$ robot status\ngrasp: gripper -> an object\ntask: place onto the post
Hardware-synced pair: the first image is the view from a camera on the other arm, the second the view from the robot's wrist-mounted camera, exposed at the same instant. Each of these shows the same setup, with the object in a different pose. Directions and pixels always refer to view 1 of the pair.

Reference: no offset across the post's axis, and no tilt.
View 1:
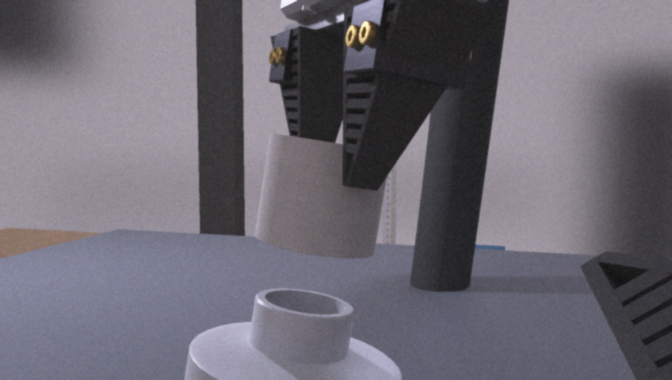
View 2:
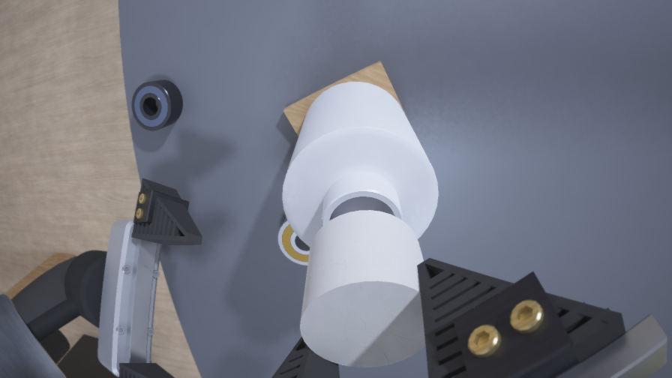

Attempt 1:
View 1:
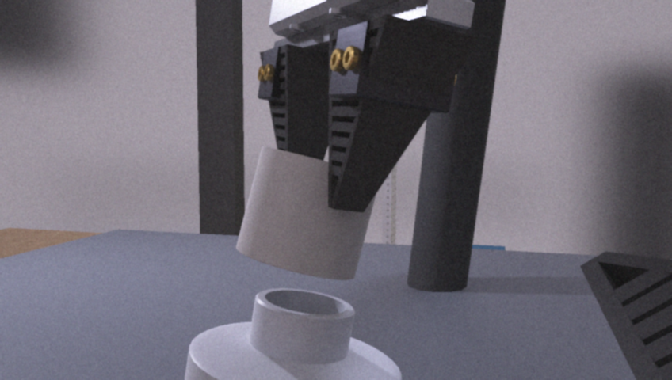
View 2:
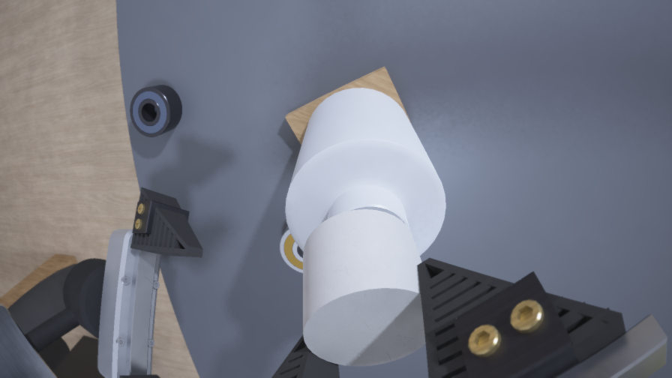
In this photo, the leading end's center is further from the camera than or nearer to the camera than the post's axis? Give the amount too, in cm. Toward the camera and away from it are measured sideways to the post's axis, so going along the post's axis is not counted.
0.2 cm nearer

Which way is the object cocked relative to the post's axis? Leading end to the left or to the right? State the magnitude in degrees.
6° left

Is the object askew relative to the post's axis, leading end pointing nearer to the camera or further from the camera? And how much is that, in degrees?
3° nearer

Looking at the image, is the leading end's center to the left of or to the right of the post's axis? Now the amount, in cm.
0.5 cm left

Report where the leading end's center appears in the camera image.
(295, 262)

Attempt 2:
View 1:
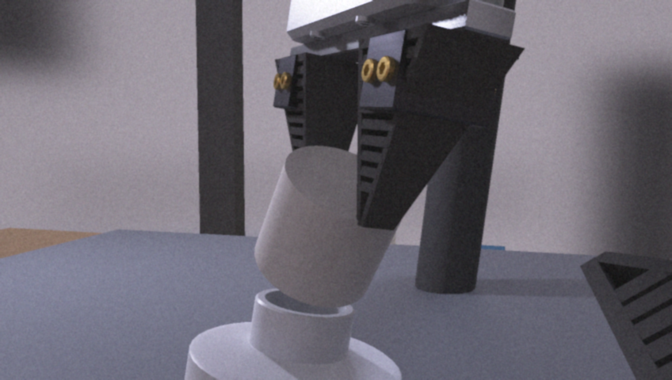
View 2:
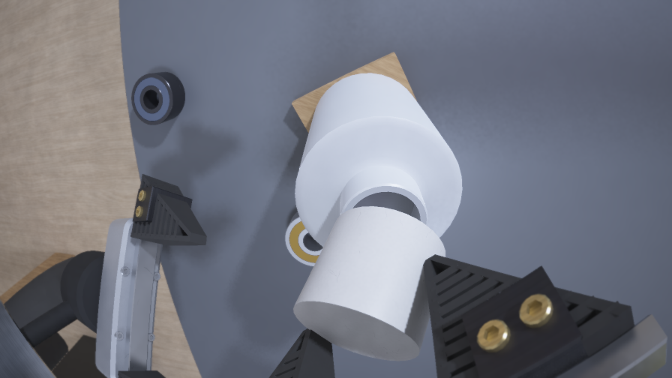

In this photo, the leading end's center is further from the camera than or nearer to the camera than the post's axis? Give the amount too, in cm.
0.0 cm

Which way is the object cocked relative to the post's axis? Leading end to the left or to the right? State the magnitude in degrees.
11° left

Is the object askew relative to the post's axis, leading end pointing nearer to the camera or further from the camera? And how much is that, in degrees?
27° further

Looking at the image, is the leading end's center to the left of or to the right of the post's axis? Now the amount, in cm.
0.0 cm

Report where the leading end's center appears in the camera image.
(312, 264)

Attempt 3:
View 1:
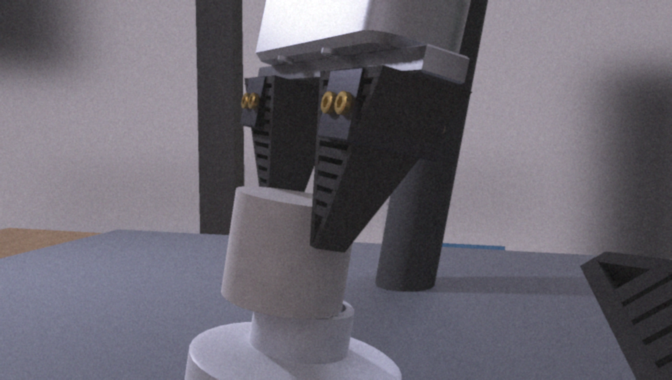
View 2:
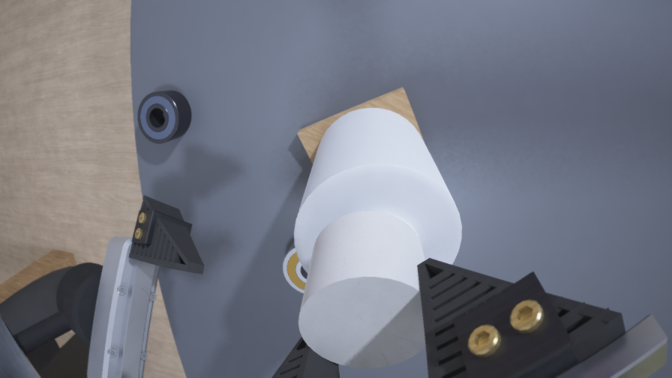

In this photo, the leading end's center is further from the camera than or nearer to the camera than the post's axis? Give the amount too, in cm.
0.3 cm nearer

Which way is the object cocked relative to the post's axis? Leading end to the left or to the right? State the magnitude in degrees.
0°

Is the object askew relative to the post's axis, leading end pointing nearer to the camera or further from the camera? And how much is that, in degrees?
1° further

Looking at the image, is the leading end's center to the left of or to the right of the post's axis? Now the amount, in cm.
0.7 cm left

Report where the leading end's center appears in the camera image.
(282, 299)

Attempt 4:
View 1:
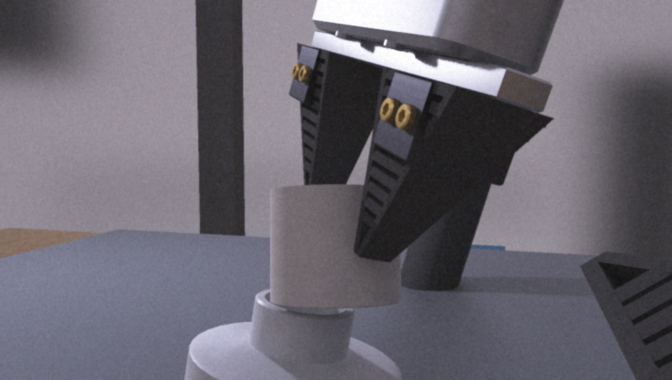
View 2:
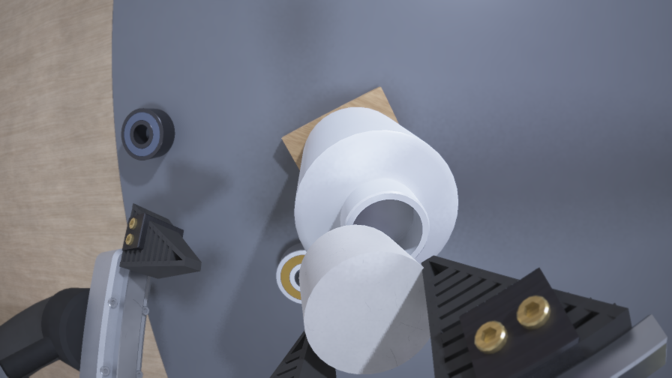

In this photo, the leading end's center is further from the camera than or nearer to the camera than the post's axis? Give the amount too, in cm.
1.5 cm nearer

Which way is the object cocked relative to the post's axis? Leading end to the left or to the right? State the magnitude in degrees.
10° right

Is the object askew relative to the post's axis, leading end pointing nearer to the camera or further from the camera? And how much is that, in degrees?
9° nearer

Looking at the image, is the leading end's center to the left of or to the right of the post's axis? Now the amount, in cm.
0.9 cm right

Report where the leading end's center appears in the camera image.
(335, 301)

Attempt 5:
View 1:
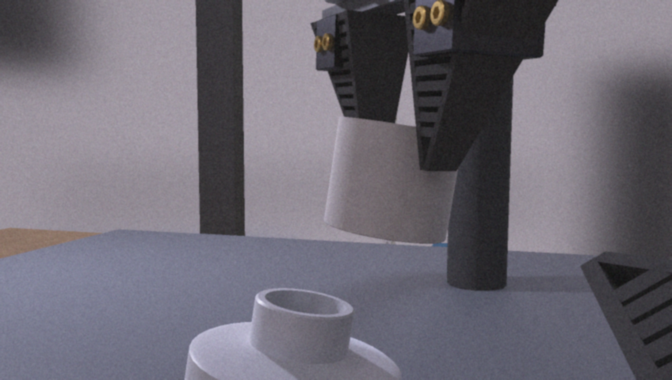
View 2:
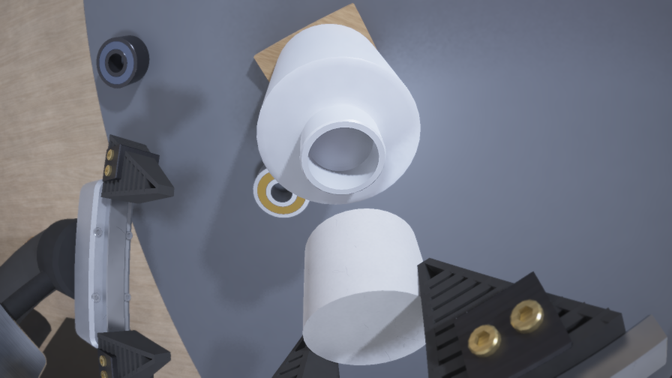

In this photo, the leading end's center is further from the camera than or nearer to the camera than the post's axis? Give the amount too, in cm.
0.2 cm nearer

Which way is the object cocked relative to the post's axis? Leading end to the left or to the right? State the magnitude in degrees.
1° right

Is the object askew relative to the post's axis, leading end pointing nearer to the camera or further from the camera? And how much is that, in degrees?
1° further

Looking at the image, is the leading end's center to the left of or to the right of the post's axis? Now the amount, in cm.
2.0 cm right

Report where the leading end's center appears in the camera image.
(384, 229)
